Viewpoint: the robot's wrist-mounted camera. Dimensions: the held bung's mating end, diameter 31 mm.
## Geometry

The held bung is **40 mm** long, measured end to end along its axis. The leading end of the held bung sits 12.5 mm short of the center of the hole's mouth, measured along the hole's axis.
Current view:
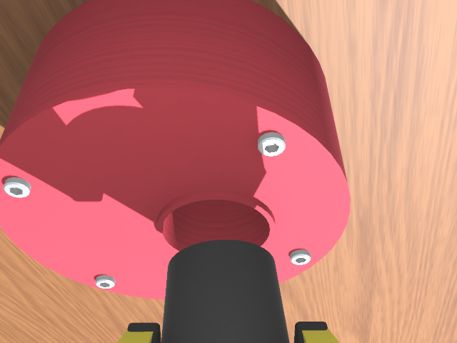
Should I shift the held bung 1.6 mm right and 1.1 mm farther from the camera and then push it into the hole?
No. That move goes the wrong way. Tilt the held bung's tail end 2.5 deg left, pivoting on its leading end. Shift the held bung 1.6 mm left and 1.1 mm farther from the camera. Then push it straight in.
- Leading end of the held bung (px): (221, 268)
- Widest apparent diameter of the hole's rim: 108 px
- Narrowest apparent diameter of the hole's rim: 59 px
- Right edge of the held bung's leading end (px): (274, 266)
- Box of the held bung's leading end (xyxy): [168, 239, 275, 293]
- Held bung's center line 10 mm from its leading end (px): (223, 303)
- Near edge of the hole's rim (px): (216, 199)
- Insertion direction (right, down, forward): [-0.01, -0.76, 0.65]
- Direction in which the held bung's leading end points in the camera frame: [-0.05, -0.76, 0.65]
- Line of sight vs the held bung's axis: 60.9 deg
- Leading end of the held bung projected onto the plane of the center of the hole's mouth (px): (221, 229)
